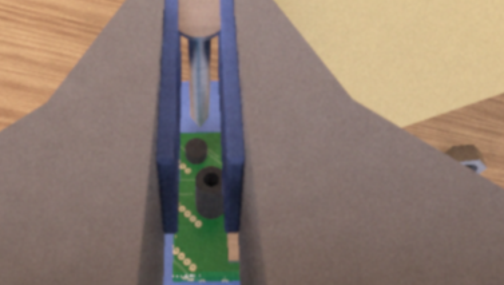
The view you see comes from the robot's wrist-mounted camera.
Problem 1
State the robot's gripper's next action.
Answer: Tilt the gripped pin's rear end 9.0° farther from the camera, pivoting on its tip. Shift the gripped pin 0.002 m right and 0.009 m farther from the camera. Then push it straight in.
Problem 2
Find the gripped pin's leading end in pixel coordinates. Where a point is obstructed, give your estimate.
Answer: [199, 125]
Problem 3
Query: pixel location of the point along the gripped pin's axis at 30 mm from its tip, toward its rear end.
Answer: [199, 34]
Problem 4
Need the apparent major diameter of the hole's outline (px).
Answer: 16 px
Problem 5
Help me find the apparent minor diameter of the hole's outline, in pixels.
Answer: 15 px
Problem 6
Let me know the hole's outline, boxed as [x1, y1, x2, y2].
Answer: [203, 172, 219, 187]
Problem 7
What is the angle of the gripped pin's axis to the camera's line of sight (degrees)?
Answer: 25.2°
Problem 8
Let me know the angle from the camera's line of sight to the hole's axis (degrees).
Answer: 29.2°
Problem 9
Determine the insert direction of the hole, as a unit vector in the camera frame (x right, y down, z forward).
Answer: [0.00, 0.68, 0.74]
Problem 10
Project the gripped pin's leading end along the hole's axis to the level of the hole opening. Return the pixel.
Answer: [200, 216]
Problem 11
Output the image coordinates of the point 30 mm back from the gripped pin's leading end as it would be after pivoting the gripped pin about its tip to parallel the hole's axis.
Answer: [198, 9]
